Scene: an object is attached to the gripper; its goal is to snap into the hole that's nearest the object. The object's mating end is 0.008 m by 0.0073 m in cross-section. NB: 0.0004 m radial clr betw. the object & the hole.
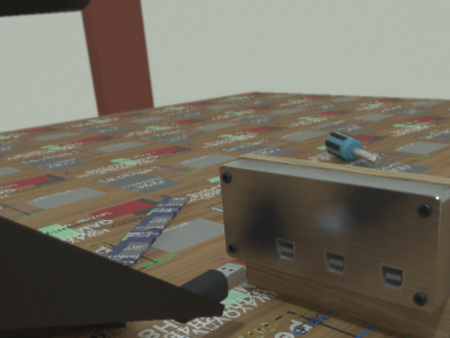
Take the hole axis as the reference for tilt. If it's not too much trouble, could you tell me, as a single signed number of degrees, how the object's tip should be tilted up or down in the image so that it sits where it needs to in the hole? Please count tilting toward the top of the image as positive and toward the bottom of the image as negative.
-3°

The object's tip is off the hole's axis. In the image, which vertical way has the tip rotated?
Up

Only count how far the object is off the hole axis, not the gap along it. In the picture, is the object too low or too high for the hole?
It's too high in the picture.

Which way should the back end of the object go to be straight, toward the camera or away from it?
Away from the camera, by 5°.
